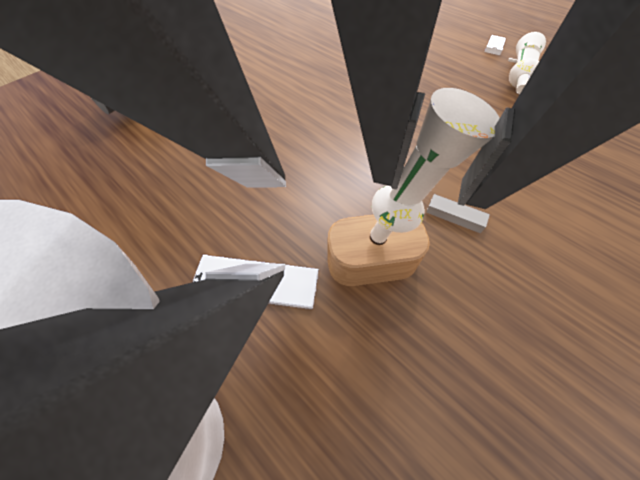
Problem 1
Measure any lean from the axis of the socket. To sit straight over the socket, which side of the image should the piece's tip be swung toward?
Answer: Right
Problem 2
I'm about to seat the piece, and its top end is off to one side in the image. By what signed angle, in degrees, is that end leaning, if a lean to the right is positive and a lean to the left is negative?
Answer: 11°
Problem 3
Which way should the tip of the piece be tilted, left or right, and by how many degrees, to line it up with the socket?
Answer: Right, 11 degrees
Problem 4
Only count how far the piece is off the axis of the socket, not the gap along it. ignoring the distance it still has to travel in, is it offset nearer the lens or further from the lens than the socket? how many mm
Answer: nearer the lens, 2.1 mm
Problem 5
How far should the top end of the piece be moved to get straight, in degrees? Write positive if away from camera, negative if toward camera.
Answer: -4°
